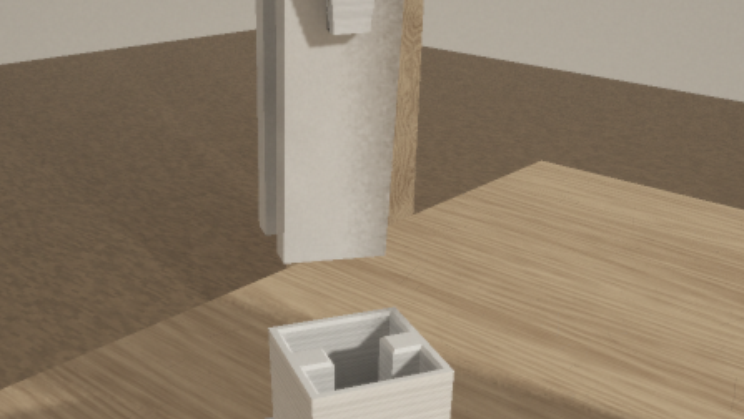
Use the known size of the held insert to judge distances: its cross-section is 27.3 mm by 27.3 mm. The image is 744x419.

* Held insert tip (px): (320, 240)
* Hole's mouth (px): (357, 348)
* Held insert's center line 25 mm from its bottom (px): (323, 146)
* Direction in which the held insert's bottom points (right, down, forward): [-0.07, 0.85, 0.53]
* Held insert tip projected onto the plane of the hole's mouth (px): (321, 295)
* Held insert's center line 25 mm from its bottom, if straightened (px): (319, 147)

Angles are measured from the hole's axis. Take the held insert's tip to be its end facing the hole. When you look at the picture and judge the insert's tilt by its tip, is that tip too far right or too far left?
The tip is too far left.

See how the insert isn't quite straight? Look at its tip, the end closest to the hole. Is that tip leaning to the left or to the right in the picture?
Left

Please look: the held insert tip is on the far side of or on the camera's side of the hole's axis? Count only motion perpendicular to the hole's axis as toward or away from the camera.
Far side

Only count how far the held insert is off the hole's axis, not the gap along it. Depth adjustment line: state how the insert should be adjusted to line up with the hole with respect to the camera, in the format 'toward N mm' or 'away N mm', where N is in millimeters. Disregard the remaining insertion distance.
toward 30.1 mm

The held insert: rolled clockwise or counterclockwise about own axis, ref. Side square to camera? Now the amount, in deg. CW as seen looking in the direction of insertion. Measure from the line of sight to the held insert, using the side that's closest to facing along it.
17° counterclockwise

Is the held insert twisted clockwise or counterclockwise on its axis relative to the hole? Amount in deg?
2° clockwise
